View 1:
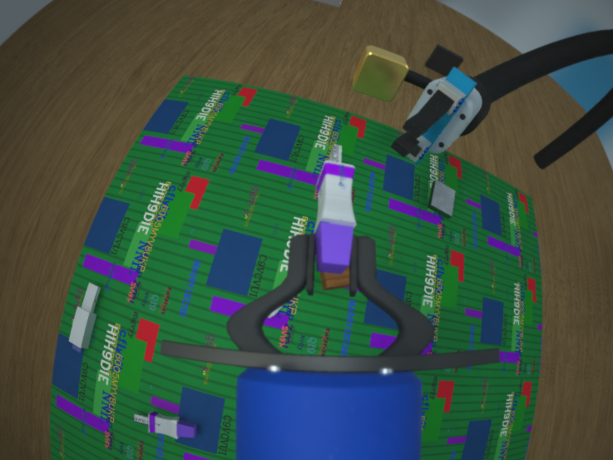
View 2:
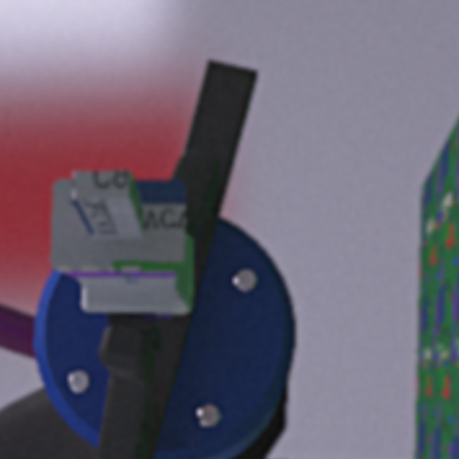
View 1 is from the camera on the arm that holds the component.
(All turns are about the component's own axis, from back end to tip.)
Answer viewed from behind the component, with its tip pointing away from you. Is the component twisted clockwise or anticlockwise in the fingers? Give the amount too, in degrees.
Clockwise, 14°
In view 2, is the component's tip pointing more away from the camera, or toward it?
Toward
